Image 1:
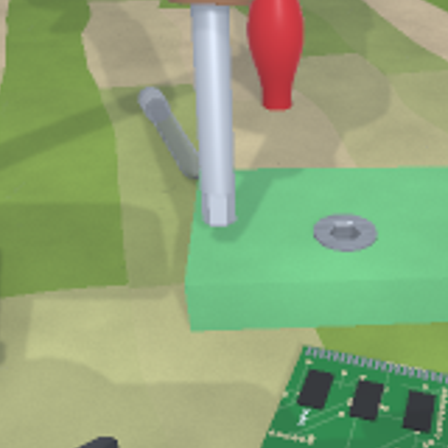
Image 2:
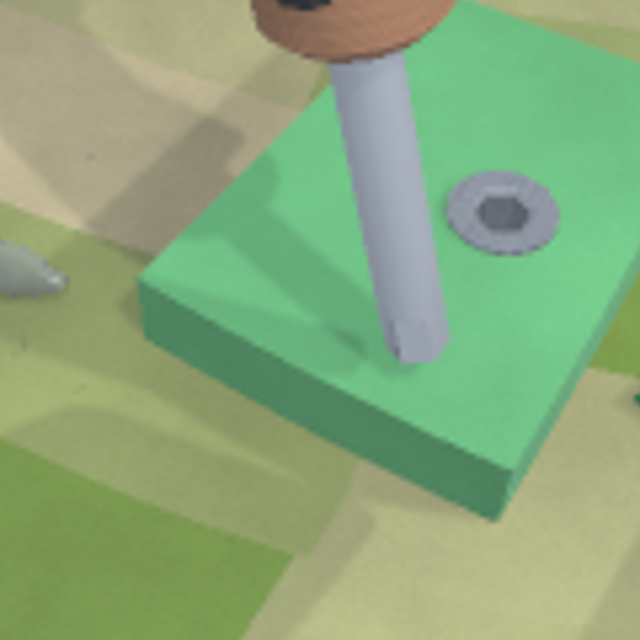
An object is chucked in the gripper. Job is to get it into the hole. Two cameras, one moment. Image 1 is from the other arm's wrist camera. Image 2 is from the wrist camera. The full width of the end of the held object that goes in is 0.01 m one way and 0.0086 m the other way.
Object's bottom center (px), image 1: (219, 222)
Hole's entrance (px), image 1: (345, 230)
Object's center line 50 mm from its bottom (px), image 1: (211, 44)
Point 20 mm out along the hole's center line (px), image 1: (348, 174)
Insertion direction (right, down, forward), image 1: [-0.04, 0.77, 0.64]
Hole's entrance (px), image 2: (503, 210)
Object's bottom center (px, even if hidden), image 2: (418, 345)
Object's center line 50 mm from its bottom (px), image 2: (370, 82)
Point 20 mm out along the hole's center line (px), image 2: (518, 130)
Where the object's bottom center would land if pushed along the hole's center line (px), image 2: (415, 366)
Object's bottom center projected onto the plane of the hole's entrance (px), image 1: (220, 238)
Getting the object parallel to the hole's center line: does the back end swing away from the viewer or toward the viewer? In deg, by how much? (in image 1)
Toward, 14°
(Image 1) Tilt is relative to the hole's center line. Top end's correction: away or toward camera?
toward
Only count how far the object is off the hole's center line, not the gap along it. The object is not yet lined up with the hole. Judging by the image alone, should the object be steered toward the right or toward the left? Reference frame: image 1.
Toward the right
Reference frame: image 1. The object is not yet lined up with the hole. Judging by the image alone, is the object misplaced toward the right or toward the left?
Toward the left
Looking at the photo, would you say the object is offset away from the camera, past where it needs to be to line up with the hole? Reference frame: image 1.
No
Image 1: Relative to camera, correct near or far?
Far
